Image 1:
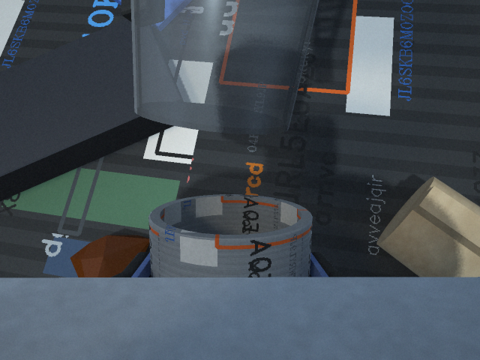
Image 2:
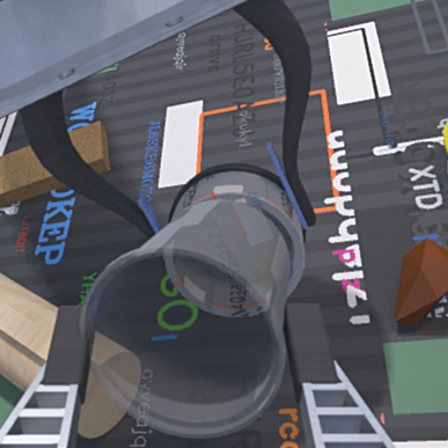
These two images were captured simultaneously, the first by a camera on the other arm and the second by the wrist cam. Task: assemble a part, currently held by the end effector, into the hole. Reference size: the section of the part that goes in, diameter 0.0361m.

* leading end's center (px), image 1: (213, 117)
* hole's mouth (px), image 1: (231, 211)
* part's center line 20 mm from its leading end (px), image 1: (222, 26)
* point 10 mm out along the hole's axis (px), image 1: (231, 177)
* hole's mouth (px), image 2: (233, 257)
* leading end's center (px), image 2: (224, 261)
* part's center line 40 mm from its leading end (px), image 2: (184, 333)
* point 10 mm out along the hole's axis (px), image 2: (231, 273)
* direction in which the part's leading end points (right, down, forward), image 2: [0.29, -0.28, 0.91]
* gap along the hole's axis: 27 mm
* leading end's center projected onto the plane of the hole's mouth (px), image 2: (229, 221)
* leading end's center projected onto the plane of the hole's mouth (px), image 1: (213, 224)
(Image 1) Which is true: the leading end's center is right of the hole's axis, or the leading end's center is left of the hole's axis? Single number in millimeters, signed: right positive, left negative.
-5
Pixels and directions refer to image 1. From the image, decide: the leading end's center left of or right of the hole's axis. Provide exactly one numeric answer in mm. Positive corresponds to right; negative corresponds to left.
-5
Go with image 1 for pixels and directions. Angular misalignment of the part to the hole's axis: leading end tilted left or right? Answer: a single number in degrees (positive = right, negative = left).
-6.3
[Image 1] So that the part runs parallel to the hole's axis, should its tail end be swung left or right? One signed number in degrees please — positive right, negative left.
-6.3
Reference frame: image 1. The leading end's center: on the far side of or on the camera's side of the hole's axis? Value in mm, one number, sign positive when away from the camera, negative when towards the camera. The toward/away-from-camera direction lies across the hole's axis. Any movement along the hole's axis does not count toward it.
-12
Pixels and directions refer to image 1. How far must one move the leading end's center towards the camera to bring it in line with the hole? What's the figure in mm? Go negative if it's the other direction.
-12
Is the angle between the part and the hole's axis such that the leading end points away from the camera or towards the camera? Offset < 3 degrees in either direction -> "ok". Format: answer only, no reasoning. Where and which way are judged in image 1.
away
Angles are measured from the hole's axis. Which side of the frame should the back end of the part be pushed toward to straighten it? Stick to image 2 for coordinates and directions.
Right
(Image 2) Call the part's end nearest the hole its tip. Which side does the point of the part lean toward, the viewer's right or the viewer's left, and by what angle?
The viewer's right, 9.6°
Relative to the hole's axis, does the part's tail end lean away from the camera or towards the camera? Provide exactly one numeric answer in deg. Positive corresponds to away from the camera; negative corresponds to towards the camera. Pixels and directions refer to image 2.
-3.8
